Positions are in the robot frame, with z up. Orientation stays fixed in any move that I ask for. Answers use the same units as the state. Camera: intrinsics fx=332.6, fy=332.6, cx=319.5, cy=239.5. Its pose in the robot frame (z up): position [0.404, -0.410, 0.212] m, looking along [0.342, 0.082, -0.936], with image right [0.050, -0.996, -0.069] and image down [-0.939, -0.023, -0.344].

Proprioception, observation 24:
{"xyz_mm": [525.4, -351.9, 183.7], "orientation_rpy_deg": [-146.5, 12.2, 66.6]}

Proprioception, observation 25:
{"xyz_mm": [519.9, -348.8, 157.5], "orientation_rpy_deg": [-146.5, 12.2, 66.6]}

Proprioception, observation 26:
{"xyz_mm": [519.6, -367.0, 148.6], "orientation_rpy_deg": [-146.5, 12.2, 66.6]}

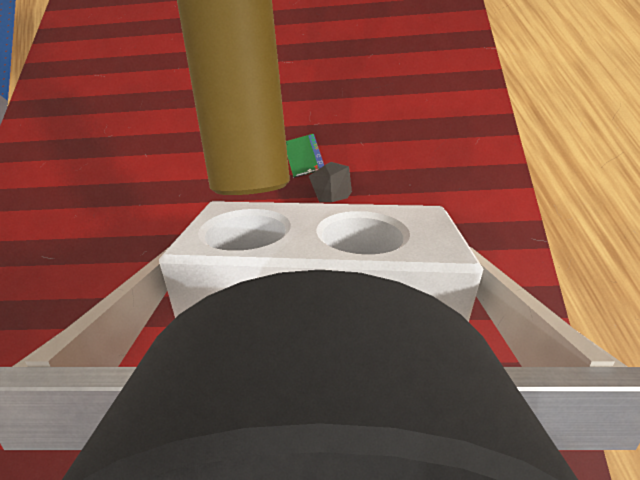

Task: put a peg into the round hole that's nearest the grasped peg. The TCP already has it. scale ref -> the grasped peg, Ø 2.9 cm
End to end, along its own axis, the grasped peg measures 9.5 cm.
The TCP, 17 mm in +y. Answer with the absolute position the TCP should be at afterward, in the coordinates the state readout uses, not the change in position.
[519.6, -350.0, 148.6]
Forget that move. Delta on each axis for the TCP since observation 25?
[-0.3, -18.2, -8.9]
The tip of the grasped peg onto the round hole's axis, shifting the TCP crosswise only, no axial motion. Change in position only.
[-3.7, 2.4, 3.2]
